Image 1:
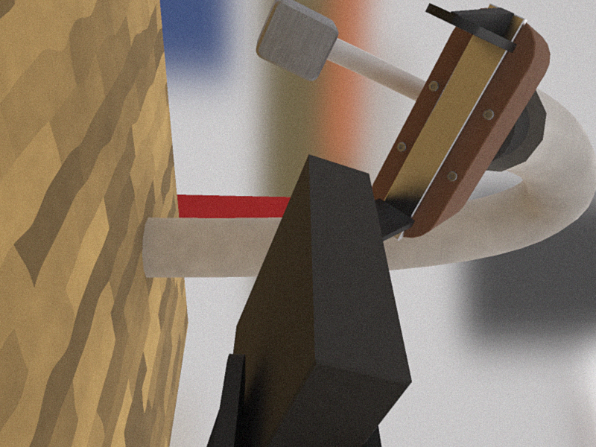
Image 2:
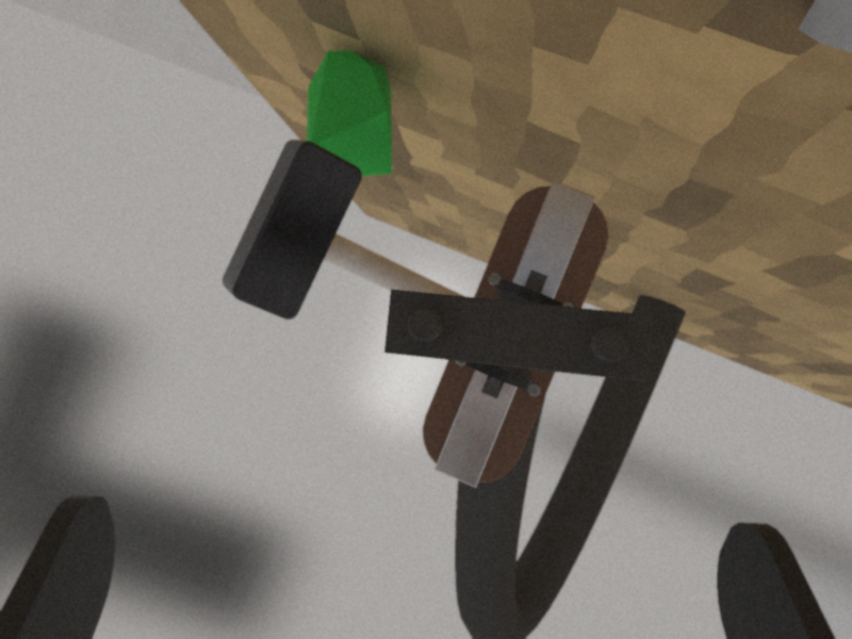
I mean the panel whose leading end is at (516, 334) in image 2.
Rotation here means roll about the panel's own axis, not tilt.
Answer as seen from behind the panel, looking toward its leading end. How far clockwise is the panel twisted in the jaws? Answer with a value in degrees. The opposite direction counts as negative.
16
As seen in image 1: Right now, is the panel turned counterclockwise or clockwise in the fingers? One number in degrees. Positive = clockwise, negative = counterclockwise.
16
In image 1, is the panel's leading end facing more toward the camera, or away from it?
away
